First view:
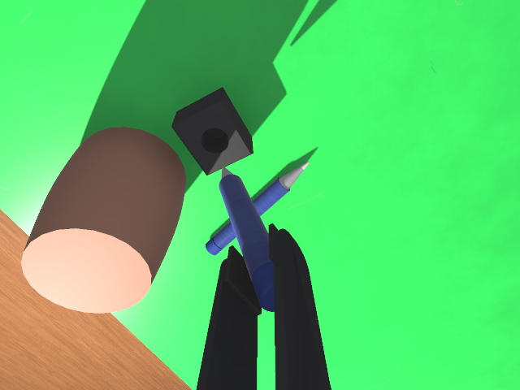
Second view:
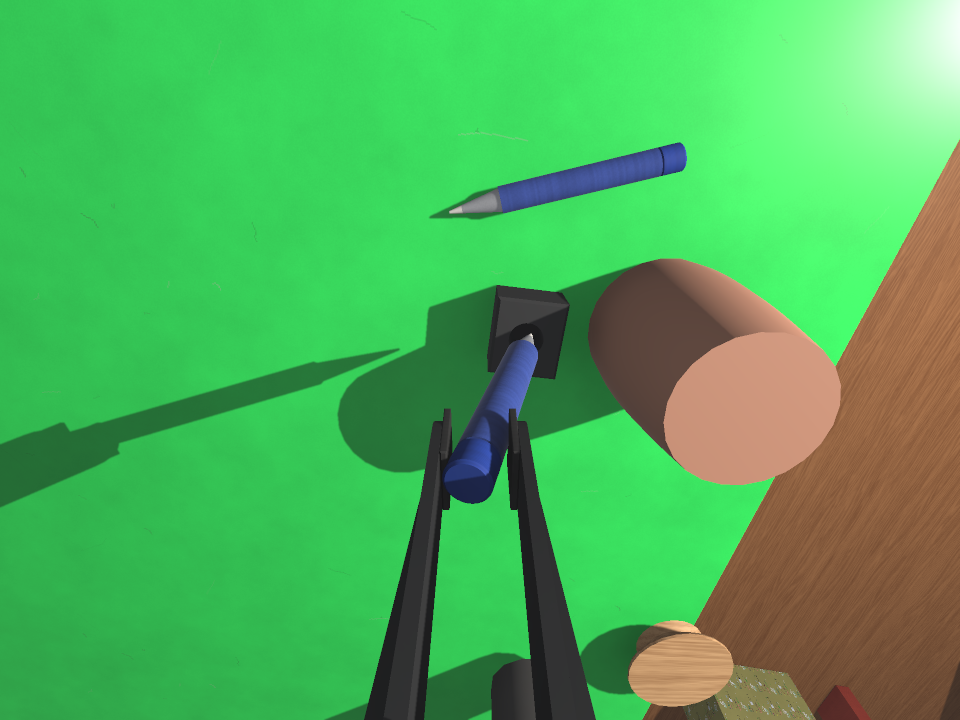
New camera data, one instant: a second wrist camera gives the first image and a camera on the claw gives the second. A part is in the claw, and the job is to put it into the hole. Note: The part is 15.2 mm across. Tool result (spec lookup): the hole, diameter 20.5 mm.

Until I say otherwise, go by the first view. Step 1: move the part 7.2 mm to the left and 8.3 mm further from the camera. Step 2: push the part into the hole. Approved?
No. That move goes the wrong way. Tilt the part's back end 10° to the left and 9° further from the camera, pivoting on its leading end. Shift the part 7.2 mm to the left and 8.3 mm nearer to the camera. Then guide it straight in.
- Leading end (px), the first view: [223, 167]
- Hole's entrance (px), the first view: [214, 141]
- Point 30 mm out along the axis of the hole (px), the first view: [212, 161]
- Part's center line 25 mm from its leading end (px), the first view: [229, 182]
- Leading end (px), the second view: [530, 334]
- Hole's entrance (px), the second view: [526, 339]
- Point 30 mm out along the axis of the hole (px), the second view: [531, 359]
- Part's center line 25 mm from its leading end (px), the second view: [523, 351]
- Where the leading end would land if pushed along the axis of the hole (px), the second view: [526, 321]
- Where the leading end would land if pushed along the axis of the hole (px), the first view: [224, 151]
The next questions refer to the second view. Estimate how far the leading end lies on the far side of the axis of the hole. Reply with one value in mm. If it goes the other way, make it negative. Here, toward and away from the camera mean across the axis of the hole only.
-10.5
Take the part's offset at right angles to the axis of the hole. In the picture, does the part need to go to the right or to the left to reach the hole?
It needs to go to the left.
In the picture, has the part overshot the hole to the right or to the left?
It has overshot to the right.
